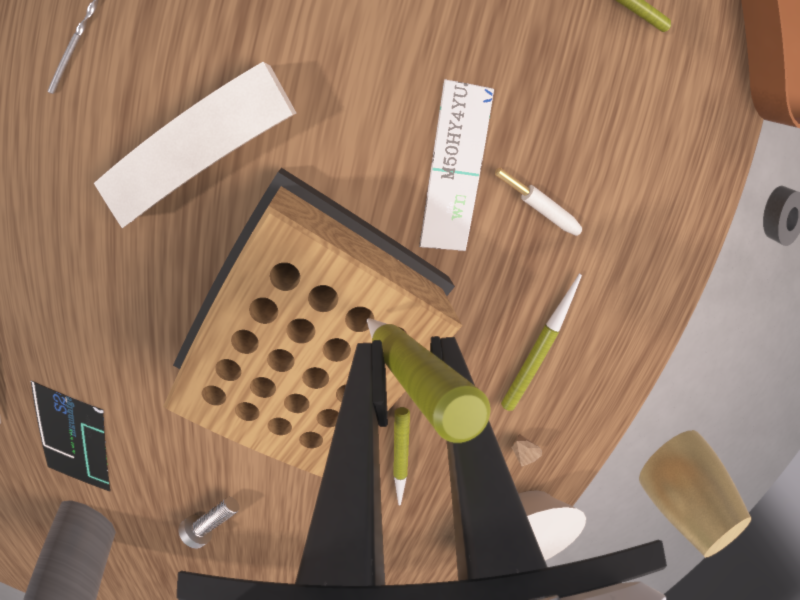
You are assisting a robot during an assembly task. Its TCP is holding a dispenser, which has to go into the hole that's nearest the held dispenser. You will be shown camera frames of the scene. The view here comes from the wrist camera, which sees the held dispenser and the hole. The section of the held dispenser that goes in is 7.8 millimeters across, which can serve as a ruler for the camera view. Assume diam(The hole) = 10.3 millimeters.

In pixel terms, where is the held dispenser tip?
(369, 320)
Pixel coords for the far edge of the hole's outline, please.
(361, 332)
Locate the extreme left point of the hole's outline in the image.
(345, 321)
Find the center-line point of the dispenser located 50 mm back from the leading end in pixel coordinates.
(403, 355)
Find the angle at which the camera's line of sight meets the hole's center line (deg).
29°
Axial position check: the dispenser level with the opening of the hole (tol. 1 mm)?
No
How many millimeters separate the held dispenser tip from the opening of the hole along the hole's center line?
6.0 mm
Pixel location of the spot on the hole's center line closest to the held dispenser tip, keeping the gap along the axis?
(360, 328)
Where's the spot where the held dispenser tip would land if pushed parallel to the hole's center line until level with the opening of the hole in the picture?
(367, 312)
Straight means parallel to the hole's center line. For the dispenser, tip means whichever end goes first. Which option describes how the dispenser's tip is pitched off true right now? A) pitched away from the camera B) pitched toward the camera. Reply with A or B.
A
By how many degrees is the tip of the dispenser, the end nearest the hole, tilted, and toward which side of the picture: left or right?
7° to the left
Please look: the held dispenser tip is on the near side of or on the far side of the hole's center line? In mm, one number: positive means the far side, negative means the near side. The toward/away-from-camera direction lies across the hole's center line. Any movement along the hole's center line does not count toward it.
-2.5
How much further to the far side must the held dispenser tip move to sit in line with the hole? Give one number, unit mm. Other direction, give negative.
2.5
